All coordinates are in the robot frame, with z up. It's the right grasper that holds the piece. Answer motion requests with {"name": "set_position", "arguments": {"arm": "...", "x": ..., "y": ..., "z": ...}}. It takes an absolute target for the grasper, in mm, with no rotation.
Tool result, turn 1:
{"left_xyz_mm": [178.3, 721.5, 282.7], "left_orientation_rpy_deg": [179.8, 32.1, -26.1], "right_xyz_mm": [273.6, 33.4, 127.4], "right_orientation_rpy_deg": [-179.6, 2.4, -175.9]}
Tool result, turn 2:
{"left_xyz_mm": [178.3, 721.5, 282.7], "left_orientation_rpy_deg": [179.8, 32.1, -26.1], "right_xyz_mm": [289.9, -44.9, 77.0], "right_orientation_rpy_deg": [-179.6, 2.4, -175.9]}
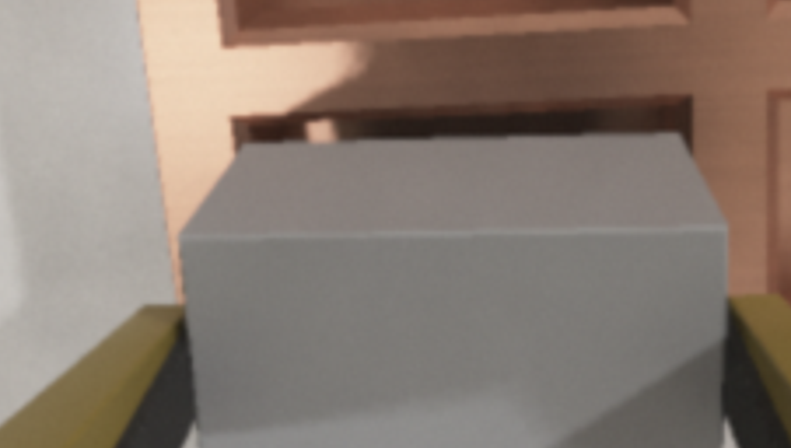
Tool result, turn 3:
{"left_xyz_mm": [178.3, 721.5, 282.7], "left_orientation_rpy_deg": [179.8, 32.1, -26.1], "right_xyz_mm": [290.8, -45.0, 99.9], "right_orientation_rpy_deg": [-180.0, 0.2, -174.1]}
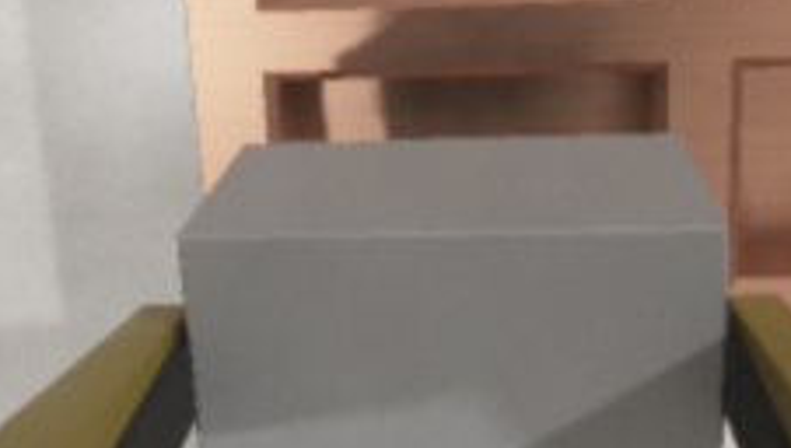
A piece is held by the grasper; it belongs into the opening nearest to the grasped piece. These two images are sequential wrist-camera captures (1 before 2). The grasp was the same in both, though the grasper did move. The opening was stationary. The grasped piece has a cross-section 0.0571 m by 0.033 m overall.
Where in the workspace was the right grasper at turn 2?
[289.9, -44.9, 77.0]
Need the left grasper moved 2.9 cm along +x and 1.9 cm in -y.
{"name": "set_position", "arguments": {"arm": "left", "x": 207.3, "y": 702.5, "z": 282.7}}
